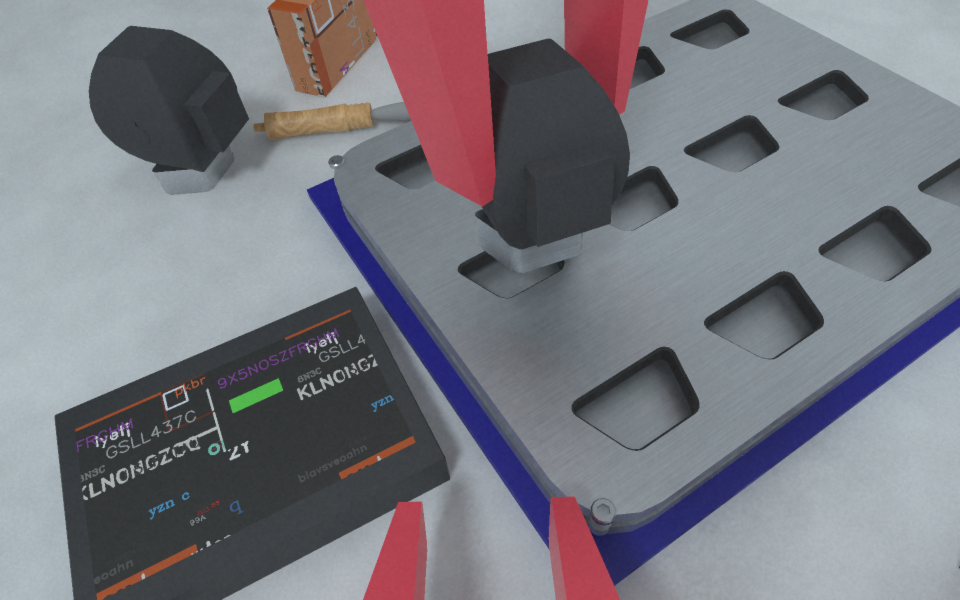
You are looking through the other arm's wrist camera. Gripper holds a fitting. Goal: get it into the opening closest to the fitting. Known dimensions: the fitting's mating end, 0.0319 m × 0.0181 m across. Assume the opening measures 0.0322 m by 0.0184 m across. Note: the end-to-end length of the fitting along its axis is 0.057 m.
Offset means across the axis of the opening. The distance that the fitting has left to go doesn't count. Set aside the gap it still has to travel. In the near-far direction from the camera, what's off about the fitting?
It's too far from the camera.

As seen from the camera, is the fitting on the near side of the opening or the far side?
far

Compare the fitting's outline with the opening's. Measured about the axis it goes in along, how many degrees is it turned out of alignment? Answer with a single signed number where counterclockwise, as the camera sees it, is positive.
-12 degrees

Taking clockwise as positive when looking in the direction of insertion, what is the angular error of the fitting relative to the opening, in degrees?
12°

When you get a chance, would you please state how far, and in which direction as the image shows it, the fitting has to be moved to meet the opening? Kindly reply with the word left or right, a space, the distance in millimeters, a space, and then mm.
left 5.8 mm

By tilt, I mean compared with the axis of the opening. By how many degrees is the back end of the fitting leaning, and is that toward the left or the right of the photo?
3°, toward the left.

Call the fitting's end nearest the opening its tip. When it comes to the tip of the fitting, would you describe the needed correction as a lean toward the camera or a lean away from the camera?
Away

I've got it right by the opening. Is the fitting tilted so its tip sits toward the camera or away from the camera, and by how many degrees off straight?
Tip toward the camera, 8°
